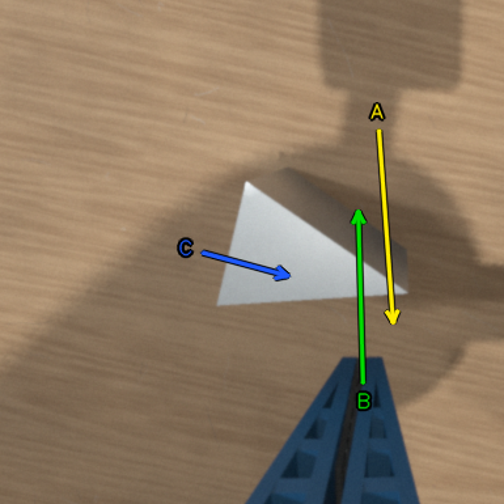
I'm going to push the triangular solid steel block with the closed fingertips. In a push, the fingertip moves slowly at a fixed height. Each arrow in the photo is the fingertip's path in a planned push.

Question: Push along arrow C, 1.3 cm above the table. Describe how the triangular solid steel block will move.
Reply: It slides, and turns counterclockwise by about 35° (seen from above).
